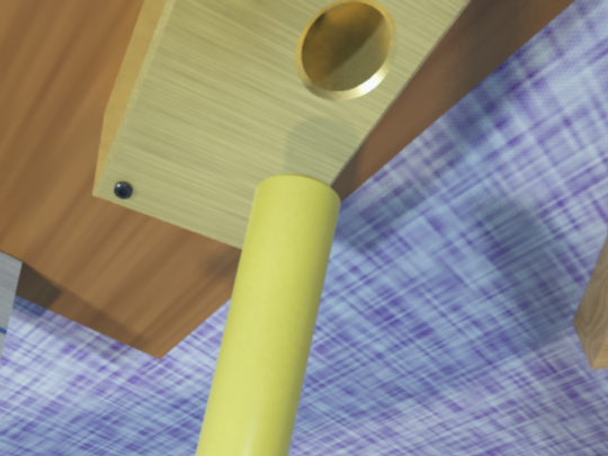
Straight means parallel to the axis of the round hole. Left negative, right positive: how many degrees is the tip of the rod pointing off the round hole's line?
19°

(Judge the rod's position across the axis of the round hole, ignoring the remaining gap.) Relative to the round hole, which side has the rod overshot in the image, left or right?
Left

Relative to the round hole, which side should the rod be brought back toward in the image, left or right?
Right

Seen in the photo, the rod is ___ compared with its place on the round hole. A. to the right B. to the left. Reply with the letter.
B

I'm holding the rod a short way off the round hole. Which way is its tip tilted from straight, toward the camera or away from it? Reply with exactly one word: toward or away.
toward

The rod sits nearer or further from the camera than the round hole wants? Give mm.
Further, 4.7 mm.
